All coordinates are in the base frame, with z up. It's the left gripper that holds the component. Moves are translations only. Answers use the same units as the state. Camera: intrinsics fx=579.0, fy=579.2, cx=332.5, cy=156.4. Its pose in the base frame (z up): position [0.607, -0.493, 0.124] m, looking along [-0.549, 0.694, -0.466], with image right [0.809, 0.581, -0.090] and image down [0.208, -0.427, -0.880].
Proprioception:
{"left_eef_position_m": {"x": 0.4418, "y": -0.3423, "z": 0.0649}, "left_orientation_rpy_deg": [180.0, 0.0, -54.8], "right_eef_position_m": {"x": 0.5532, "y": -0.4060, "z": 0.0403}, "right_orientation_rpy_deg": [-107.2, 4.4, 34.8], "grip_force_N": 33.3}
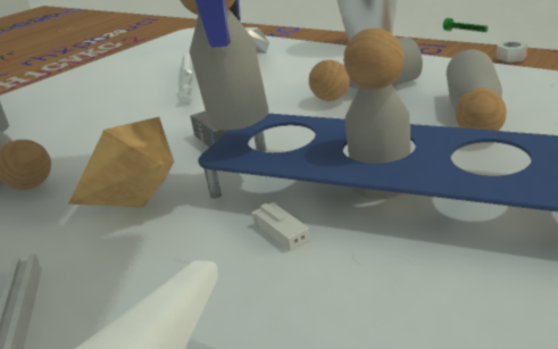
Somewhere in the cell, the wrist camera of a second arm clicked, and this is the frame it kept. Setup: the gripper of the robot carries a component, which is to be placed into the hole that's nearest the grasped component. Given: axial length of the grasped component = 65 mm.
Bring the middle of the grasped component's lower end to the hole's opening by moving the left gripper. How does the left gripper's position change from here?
{"x": 0.0107, "y": 0.0122, "z": -0.0124}

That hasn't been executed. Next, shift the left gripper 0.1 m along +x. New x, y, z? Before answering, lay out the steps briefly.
Now at {"x": 0.4418, "y": -0.3423, "z": 0.0649}
Move by {"x": 0.1000, "y": 0.0000, "z": 0.0000}
x: 0.4418 + 0.1000 = 0.5418
y: -0.3423 + 0.0000 = -0.3423
z: 0.0649 + 0.0000 = 0.0649
Answer: {"x": 0.5418, "y": -0.3423, "z": 0.0649}
